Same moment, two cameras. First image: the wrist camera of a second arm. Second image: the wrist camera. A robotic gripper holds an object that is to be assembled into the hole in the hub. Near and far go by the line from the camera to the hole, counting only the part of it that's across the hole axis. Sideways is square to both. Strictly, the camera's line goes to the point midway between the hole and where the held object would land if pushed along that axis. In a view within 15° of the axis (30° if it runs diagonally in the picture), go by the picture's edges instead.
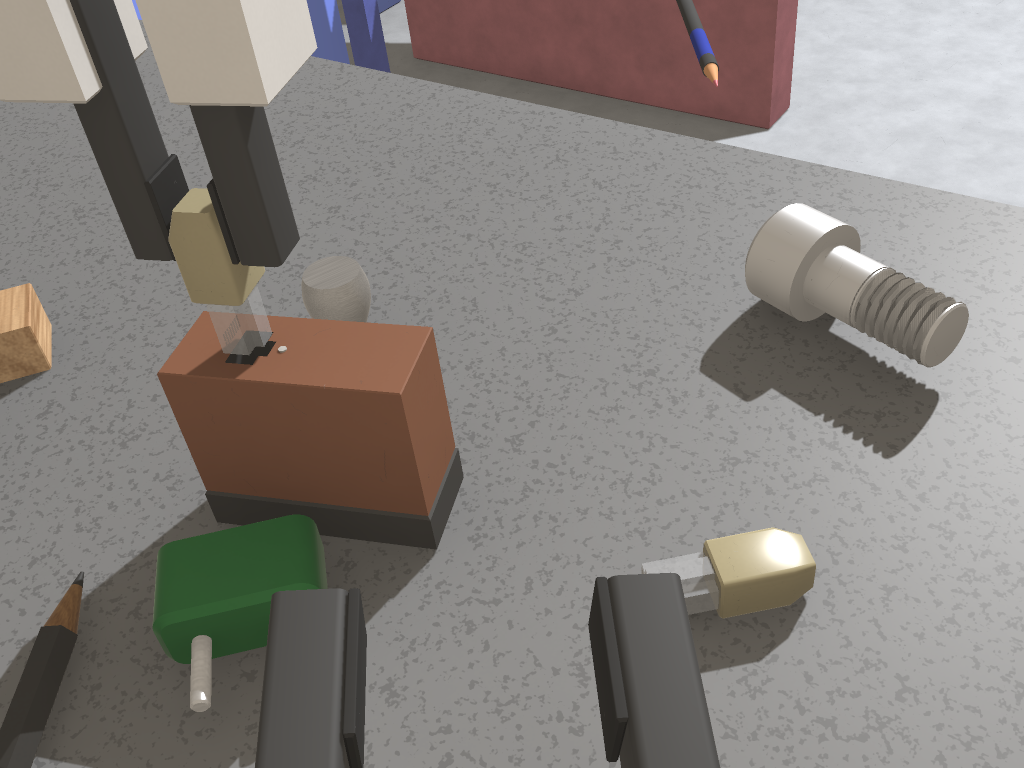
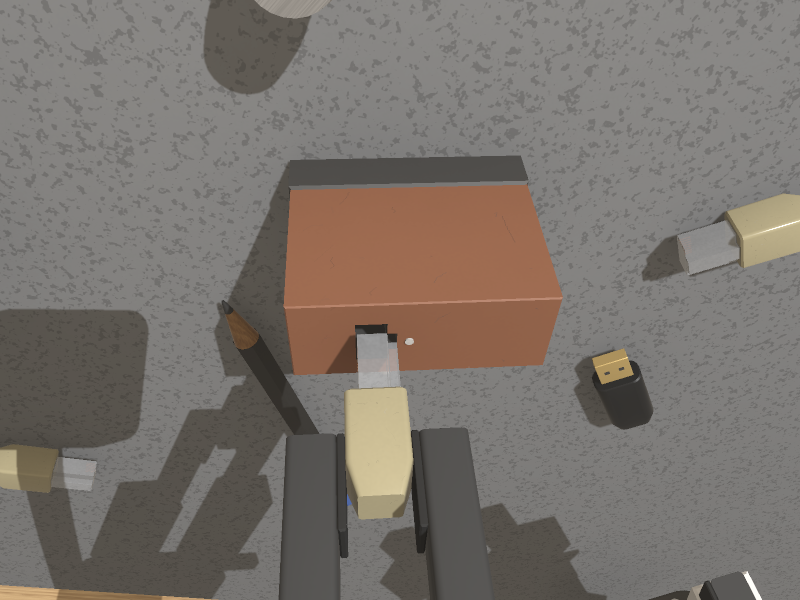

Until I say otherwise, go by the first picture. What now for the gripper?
It's lined up and straight, so guide it straight in.
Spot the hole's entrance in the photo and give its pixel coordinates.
(249, 347)
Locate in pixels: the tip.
(247, 339)
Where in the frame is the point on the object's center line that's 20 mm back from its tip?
(223, 269)
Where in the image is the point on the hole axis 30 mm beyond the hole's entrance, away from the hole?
(212, 240)
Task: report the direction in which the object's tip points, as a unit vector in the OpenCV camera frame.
[0.10, 0.75, 0.65]
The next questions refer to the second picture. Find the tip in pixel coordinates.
(371, 349)
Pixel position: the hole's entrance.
(371, 342)
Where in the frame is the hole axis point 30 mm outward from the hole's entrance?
(378, 460)
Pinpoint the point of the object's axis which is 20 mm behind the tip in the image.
(376, 426)
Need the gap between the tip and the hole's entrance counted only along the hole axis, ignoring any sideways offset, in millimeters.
2
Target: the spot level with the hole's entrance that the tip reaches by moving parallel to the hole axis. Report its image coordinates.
(371, 341)
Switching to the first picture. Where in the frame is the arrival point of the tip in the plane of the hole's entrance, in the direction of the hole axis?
(249, 346)
